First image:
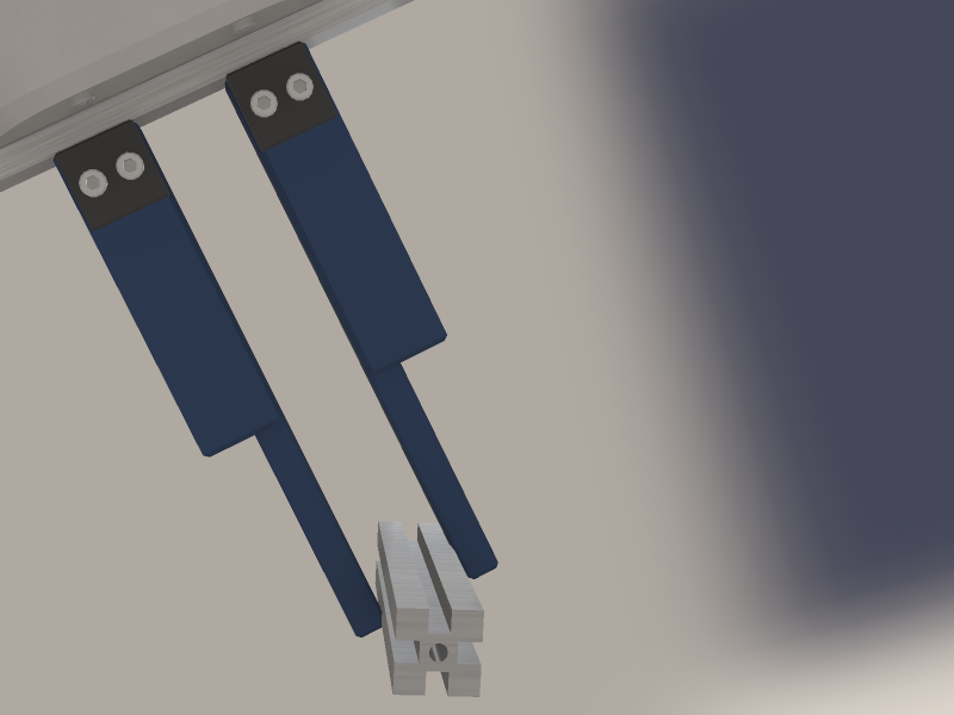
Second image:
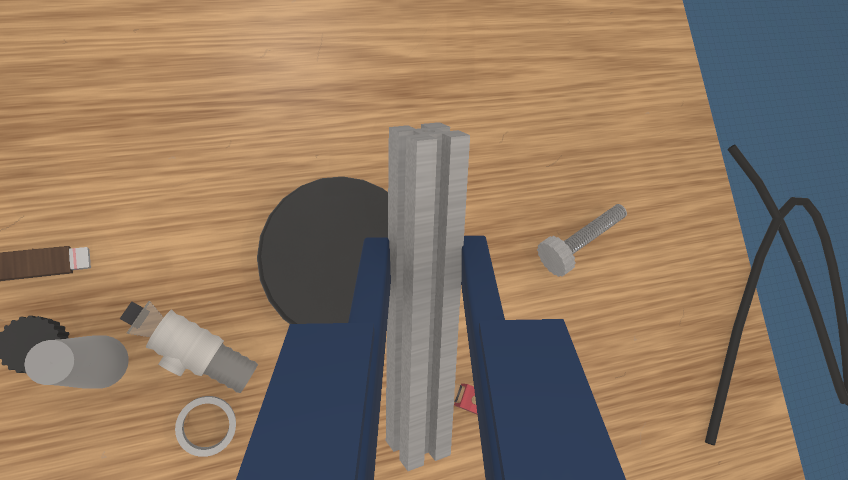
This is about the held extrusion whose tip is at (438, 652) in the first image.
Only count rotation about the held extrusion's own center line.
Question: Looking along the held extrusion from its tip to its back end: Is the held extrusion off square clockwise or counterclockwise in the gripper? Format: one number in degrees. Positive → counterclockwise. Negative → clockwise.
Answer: -29
